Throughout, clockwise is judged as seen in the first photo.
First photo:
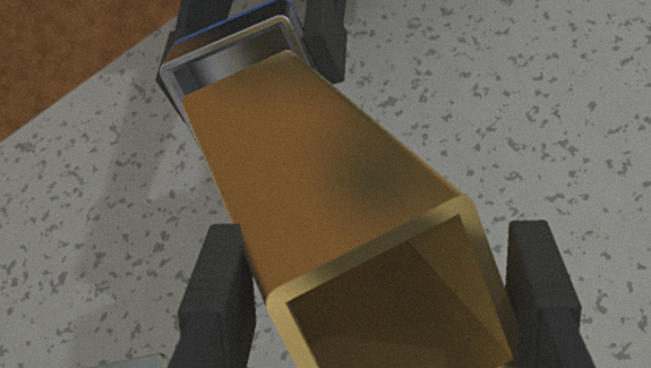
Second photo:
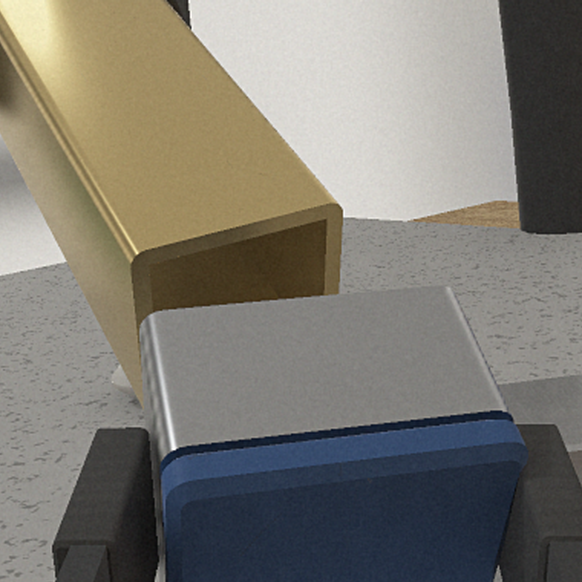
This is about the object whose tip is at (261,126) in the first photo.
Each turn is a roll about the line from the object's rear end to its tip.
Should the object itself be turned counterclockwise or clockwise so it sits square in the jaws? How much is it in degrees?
clockwise, 20.7°
